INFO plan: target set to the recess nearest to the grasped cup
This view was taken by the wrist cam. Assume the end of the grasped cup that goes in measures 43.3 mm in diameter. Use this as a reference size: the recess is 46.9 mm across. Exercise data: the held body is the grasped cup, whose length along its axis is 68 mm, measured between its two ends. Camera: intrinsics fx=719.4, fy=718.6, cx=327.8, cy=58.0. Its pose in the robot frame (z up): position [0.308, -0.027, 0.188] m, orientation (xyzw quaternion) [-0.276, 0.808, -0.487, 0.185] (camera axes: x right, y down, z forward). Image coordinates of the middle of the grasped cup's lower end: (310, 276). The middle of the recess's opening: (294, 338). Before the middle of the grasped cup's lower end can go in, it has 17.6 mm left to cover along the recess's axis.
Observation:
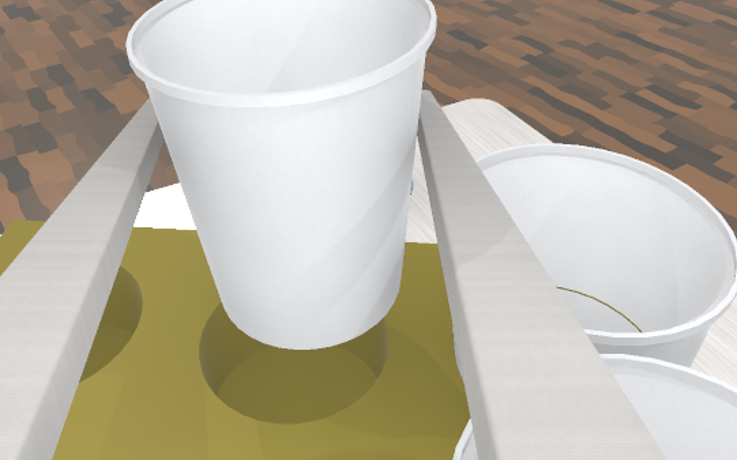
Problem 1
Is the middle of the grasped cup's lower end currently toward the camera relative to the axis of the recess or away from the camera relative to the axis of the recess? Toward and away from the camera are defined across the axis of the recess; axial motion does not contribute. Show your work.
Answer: Tip at (310, 276), recess at (294, 338)
Gap along the axis ≈ 17.6 mm
Pushed straight in, it lands at (313, 328)
Its miss has a component of 8.0 px away from the camera
Scale that way ≈ 3.18 px/mm
Offset = 8.0 / 3.18 = 2.5 mm
Answer: away
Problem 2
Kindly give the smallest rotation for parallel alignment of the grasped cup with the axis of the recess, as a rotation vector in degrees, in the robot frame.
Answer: [2, -2, 0]
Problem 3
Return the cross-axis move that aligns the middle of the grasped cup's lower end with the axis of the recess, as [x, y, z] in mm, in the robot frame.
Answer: [1.9, 5.3, 0.0]
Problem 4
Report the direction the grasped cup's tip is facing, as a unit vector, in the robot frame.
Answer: [-0.03, -0.03, -1.00]
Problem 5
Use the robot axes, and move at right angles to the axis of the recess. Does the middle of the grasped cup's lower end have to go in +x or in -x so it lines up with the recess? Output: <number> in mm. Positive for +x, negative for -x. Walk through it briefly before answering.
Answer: Move right ≈ -5.0 mm, along [-0.73, -0.69, 0.00]
Move away from the camera ≈ -2.5 mm, along [0.69, -0.73, 0.00]
x: -5.0 × -0.73 + -2.5 × 0.69 = 1.9 mm
Answer: 1.9
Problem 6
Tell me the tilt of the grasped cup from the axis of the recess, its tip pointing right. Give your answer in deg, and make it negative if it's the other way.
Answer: 2
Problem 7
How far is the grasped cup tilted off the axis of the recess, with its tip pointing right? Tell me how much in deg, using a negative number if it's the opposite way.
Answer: 2
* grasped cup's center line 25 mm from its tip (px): (301, 192)
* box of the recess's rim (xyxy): [199, 270, 388, 423]
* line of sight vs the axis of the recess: 42 deg
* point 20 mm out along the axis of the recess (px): (289, 278)
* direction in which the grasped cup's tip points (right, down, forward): [0.07, 0.89, 0.46]
